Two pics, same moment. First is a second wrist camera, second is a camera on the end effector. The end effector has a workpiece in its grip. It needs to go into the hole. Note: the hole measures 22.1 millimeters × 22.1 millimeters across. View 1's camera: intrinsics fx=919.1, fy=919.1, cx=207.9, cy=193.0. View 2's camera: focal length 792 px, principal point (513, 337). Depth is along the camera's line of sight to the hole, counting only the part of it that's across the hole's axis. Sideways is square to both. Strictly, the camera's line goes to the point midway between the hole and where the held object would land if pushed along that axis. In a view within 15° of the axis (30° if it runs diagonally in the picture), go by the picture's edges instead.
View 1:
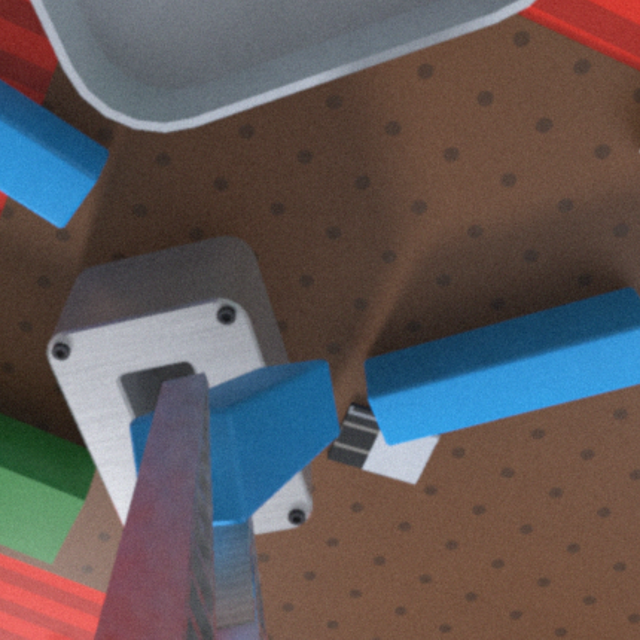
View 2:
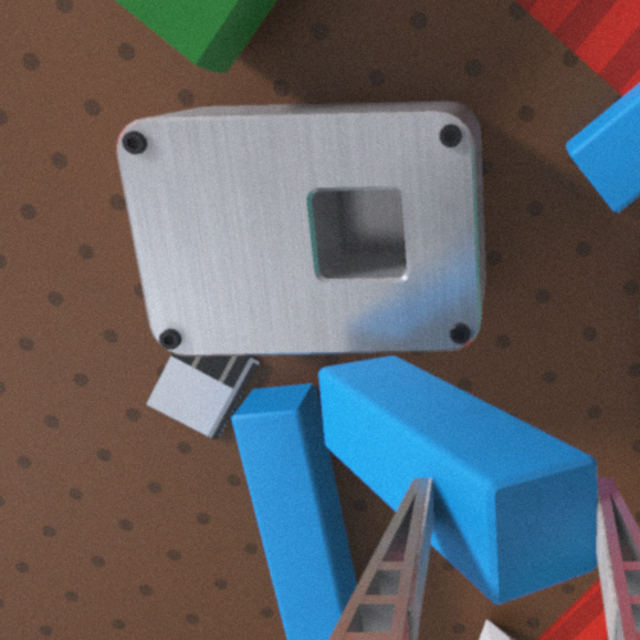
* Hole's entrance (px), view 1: (165, 400)
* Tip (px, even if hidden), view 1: (297, 401)
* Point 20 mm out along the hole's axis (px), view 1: (156, 446)
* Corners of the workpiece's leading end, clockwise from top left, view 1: (258, 371), (325, 361), (337, 433), (270, 440)
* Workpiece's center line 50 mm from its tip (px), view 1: (242, 435)
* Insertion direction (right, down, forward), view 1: [0.09, -0.42, 0.90]
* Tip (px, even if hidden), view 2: (361, 400)
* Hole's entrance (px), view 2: (359, 236)
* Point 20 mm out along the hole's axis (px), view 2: (342, 256)
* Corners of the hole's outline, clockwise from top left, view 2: (309, 192), (400, 190), (407, 278), (319, 280)
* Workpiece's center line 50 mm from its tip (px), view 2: (450, 463)
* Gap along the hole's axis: 11.3 mm
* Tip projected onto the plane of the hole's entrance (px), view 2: (369, 382)
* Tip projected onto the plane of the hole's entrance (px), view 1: (297, 376)

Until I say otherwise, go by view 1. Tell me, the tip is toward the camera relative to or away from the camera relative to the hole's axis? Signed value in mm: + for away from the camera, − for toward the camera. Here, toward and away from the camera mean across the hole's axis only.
-13.6

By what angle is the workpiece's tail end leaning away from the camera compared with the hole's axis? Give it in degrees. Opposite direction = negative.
-27.2

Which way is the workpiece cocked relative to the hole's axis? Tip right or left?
Right

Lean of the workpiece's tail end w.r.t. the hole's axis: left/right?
Left

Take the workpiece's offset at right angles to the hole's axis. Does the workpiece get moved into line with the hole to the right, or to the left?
left
